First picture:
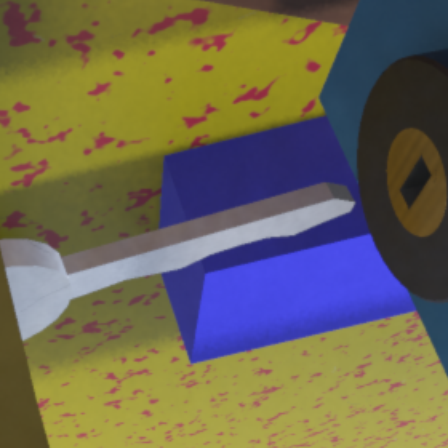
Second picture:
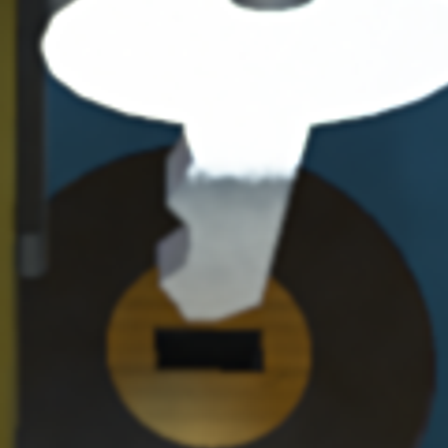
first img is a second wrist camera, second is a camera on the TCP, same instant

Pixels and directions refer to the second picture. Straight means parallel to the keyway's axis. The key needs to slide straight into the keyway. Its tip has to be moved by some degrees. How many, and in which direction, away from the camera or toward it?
5 degrees, toward the camera.

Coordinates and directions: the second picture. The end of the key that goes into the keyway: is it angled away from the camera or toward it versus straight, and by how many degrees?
Away from the camera, 5°

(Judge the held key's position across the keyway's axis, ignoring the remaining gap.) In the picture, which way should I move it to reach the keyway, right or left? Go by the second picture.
right

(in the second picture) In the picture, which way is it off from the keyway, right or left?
left

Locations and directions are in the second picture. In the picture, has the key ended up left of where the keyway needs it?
Yes
